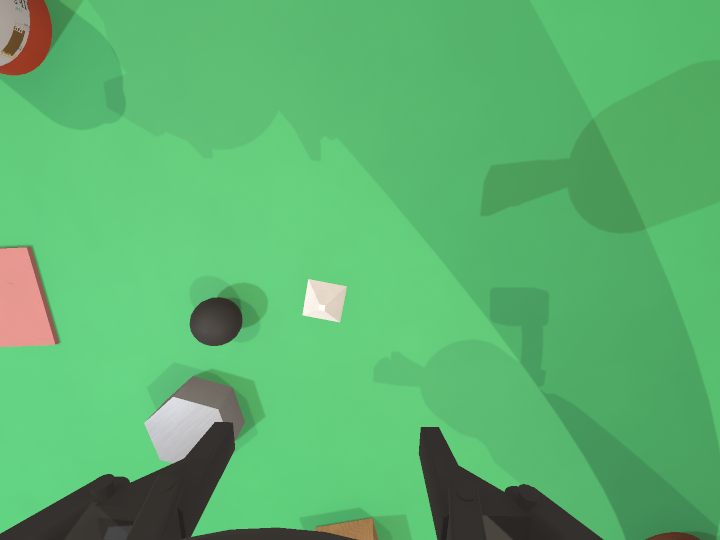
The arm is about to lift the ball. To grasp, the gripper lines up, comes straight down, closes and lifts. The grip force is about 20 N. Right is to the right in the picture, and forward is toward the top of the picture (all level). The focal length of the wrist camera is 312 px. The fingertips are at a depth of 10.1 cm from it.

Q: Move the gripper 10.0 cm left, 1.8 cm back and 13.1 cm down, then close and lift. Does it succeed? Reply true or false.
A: false

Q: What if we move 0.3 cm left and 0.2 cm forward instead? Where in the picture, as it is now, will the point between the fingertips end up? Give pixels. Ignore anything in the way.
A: (316, 431)

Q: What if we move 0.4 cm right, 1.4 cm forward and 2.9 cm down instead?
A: (345, 354)

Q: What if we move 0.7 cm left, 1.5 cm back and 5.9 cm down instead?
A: (327, 376)

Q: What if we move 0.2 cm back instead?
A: (327, 443)
